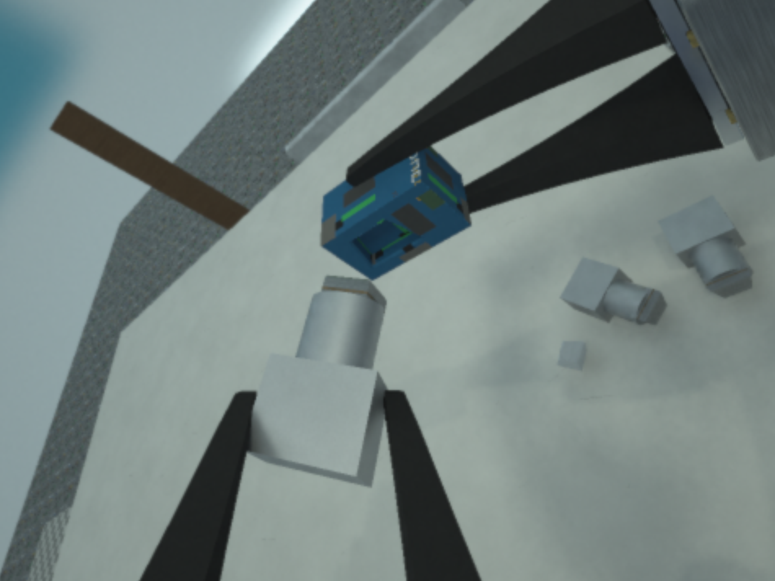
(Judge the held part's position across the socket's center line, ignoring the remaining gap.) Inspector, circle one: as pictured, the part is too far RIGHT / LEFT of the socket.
Left
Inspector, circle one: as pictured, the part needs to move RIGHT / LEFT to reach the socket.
Right
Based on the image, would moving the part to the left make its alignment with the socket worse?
Yes
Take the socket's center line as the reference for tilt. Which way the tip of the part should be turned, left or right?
It should be turned to the left.
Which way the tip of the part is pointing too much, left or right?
It points too much to the right.
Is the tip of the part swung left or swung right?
It's swung right.
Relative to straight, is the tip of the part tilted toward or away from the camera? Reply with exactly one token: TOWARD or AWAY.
TOWARD
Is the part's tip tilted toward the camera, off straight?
Yes.
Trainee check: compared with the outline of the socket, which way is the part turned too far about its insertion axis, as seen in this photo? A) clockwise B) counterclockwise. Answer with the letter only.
A
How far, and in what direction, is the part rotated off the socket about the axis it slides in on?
32 degrees clockwise
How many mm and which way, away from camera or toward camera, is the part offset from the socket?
11.6 mm toward the camera.
